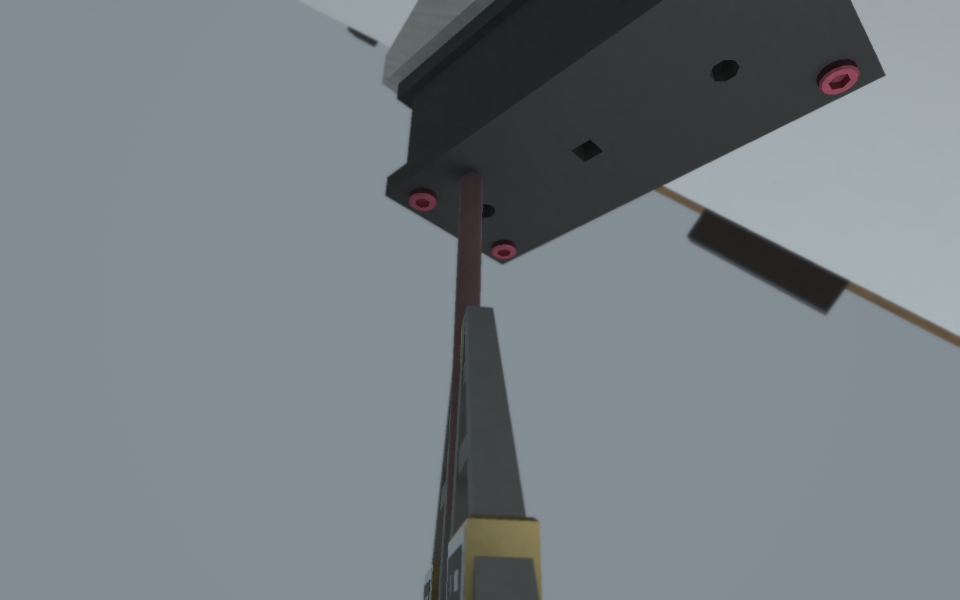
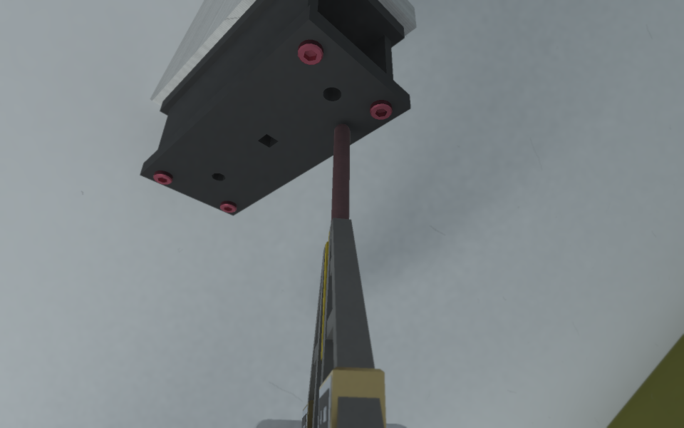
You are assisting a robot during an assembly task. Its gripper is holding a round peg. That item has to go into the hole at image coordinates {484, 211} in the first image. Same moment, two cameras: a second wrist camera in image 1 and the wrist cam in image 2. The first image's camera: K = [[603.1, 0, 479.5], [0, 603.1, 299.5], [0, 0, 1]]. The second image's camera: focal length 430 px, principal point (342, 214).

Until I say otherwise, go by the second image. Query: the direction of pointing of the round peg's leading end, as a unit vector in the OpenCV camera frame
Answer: [0.02, -0.87, 0.50]

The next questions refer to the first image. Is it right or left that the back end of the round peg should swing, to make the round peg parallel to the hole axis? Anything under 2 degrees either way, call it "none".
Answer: none

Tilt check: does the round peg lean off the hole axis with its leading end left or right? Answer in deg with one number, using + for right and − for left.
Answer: 0

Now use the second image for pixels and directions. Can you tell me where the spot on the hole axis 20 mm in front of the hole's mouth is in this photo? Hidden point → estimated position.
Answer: (329, 158)

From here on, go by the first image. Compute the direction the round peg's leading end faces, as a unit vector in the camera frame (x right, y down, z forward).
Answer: [0.02, -0.87, 0.50]

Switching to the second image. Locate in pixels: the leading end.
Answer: (342, 125)

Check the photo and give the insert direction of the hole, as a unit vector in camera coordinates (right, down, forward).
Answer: [0.02, -0.86, 0.51]

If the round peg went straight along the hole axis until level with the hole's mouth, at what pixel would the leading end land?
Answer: (342, 125)

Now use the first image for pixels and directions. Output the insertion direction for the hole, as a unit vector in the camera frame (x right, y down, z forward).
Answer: [0.02, -0.87, 0.49]

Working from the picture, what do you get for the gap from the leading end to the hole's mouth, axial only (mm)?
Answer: 0 mm

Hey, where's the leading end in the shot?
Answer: (471, 175)

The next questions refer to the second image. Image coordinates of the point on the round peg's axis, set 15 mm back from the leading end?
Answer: (341, 170)

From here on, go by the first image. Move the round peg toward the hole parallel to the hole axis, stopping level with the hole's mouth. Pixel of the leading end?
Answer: (471, 174)

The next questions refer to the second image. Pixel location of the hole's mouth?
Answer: (332, 94)

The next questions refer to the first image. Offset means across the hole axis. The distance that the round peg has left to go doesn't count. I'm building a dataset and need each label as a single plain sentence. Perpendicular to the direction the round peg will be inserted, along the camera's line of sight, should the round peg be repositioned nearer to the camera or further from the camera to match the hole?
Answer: It should be repositioned further from the camera.

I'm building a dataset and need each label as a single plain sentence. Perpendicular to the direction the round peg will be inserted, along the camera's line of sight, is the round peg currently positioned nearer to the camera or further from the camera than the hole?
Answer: It is positioned nearer to the camera.

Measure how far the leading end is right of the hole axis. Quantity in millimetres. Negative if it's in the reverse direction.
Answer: -3

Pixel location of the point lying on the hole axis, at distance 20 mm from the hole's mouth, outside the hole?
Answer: (483, 293)

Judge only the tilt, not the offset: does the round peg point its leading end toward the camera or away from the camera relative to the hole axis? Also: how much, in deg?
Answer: away, 1 degree

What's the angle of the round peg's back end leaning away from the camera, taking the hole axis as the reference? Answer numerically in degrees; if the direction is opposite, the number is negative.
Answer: -1

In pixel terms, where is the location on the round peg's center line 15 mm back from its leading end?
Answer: (469, 238)
